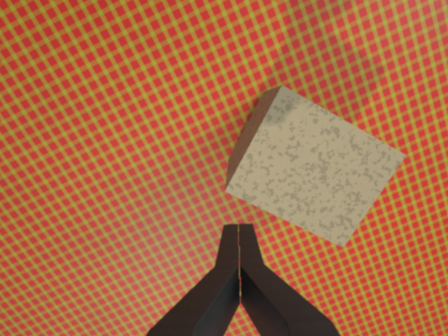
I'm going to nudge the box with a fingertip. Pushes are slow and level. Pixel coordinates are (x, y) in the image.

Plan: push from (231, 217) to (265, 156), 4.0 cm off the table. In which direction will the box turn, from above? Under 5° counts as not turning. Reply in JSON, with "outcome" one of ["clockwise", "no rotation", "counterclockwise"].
{"outcome": "clockwise"}
